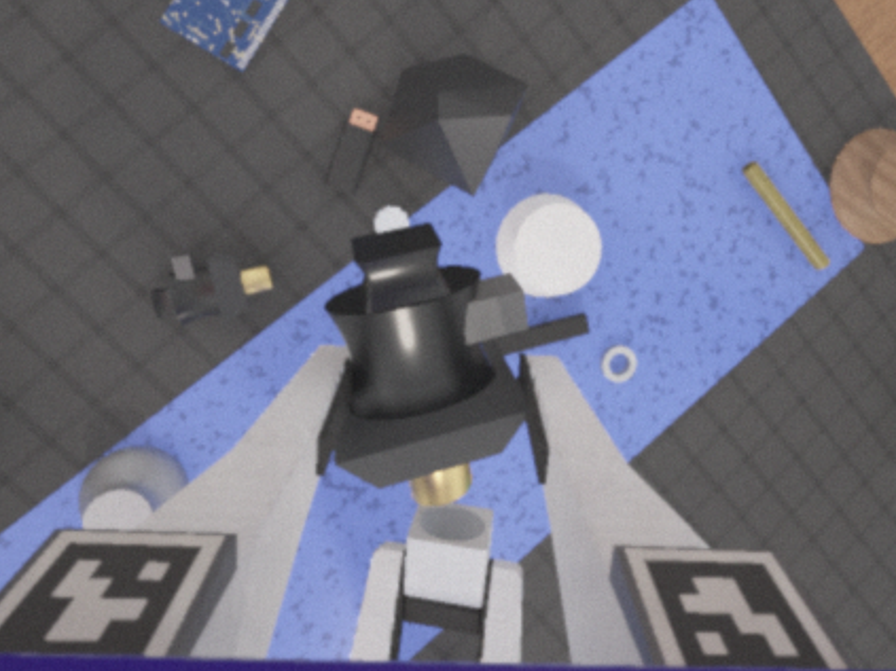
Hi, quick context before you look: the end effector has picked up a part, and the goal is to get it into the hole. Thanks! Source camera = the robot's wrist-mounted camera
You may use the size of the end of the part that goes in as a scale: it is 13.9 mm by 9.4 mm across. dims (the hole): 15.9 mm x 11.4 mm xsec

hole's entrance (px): [451, 523]
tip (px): [442, 488]
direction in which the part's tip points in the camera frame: [0.12, 0.92, 0.36]
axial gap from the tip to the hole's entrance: 13 mm
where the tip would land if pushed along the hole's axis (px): [439, 539]
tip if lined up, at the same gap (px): [455, 473]

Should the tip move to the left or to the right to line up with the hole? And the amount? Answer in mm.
right, 3 mm

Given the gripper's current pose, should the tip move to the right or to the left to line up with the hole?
right

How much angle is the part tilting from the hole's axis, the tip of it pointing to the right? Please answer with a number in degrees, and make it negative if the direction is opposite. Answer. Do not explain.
+11.2

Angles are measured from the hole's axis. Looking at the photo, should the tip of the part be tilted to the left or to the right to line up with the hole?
To the left.

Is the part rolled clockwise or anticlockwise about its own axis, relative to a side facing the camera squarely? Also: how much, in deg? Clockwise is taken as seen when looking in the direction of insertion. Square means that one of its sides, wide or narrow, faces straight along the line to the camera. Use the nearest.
anticlockwise, 3.0 degrees

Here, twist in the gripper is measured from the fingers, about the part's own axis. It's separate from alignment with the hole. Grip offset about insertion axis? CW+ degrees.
-13.0°

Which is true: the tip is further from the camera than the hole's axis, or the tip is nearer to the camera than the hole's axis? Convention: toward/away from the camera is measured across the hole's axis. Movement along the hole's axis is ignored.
nearer

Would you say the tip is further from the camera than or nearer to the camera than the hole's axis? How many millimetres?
nearer, 6 mm

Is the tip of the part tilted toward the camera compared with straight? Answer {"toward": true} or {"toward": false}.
{"toward": false}

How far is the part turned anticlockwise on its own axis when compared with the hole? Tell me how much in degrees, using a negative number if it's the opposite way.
+22.3
